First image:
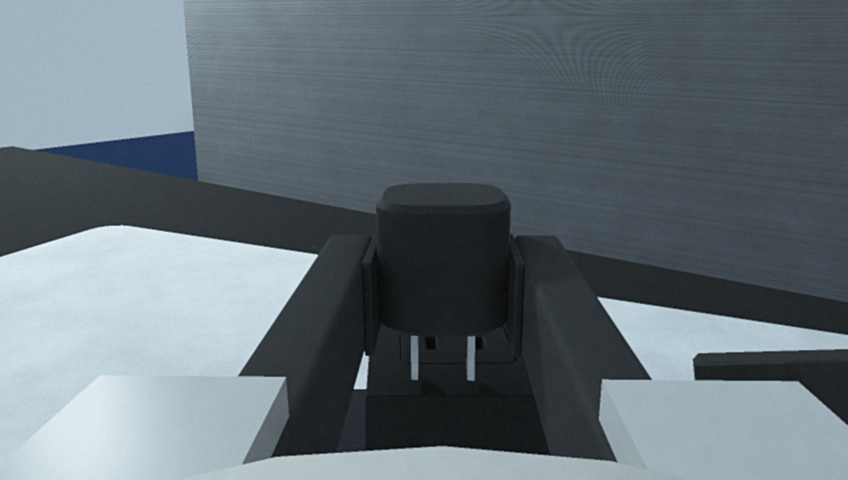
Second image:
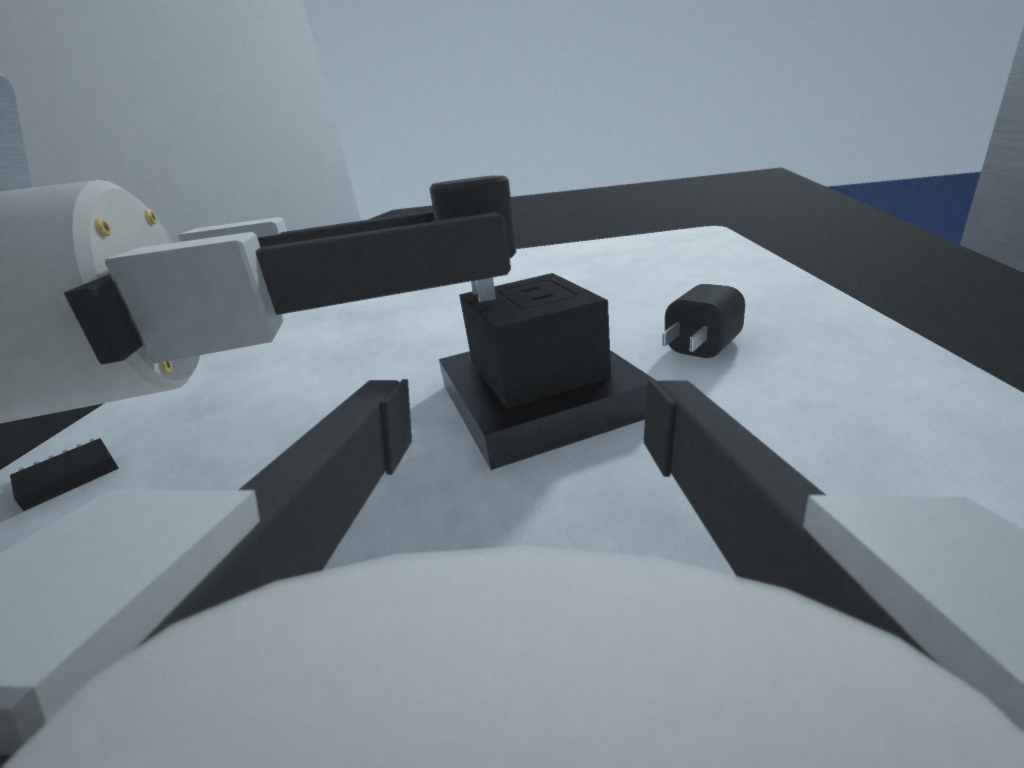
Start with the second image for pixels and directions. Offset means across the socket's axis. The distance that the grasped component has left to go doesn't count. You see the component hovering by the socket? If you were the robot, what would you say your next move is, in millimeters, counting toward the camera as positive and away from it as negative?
-1.3 mm

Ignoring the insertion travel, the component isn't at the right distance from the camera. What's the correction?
Move it farther from the camera.

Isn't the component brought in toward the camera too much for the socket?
Yes

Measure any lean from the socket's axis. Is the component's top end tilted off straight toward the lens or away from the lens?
Away from the lens, 2 degrees.

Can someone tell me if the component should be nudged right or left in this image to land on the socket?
It should be nudged right.

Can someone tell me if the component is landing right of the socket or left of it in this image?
It's landing left of it.

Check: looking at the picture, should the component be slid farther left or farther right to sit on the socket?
Farther right
